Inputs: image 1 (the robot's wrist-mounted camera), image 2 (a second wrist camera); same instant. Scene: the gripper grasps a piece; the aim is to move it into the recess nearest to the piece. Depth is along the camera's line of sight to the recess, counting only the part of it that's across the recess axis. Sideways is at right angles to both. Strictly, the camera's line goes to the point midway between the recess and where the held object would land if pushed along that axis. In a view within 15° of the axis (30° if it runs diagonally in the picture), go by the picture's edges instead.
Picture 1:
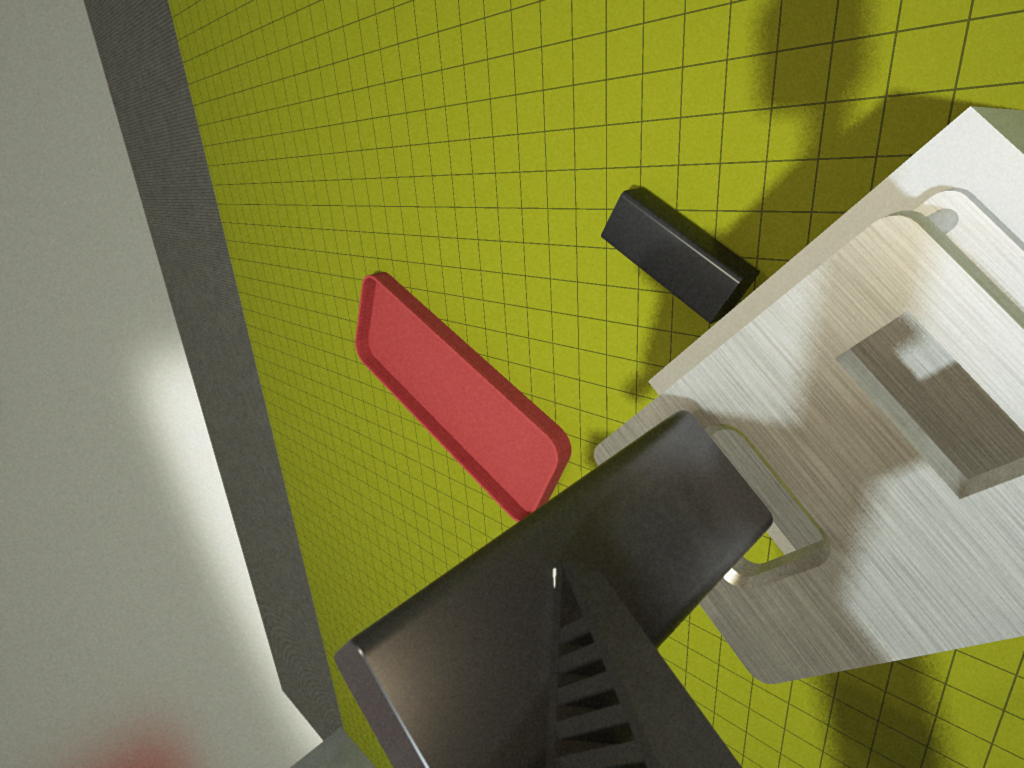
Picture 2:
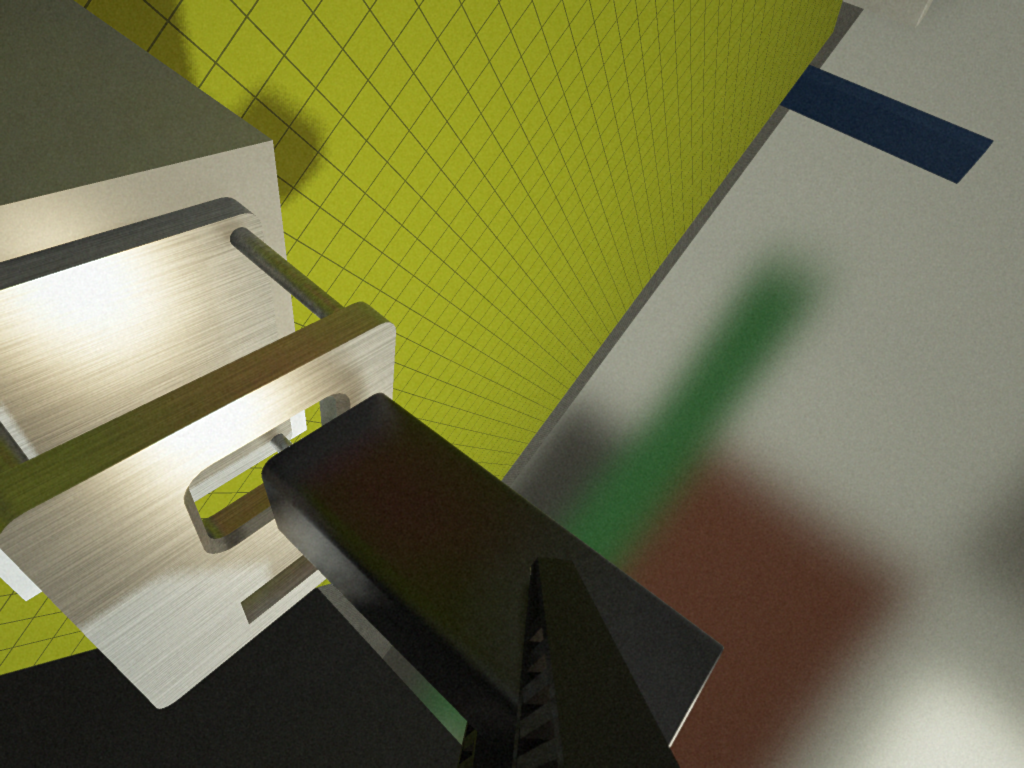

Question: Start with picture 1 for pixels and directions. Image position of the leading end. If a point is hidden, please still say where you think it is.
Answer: (696, 482)
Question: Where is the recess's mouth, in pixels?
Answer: (732, 509)
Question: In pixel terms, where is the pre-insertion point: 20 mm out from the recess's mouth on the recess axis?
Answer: (688, 555)
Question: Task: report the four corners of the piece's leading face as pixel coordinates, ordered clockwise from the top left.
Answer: (627, 448), (685, 404), (780, 523), (705, 552)
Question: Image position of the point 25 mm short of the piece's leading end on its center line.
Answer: (624, 542)
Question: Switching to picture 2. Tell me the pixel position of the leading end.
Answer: (332, 461)
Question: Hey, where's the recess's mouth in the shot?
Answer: (280, 473)
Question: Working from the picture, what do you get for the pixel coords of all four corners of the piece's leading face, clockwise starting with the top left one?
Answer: (257, 464), (384, 386), (390, 458), (280, 536)
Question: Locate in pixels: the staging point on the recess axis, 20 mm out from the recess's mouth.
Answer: (345, 539)
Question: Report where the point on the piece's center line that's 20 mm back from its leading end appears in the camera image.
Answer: (398, 518)
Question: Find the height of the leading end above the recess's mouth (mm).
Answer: 4
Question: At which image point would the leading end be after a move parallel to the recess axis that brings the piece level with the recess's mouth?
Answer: (319, 448)
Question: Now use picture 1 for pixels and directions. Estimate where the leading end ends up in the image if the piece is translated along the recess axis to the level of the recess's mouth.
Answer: (705, 473)
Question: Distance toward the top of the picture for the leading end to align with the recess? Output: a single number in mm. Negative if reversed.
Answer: -9
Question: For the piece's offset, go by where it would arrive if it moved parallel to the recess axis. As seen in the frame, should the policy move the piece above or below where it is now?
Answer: Below
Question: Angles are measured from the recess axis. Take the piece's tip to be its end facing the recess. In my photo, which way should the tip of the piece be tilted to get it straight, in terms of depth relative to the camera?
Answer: Away from the camera
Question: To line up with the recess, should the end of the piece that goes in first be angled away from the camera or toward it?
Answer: away
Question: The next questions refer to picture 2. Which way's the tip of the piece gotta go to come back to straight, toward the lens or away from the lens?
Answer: Toward
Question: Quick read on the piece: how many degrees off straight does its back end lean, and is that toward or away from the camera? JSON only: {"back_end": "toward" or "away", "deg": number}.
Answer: {"back_end": "toward", "deg": 6}
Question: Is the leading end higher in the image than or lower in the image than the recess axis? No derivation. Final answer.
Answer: higher
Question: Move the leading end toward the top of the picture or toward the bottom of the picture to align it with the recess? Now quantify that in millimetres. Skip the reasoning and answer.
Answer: 9 mm down
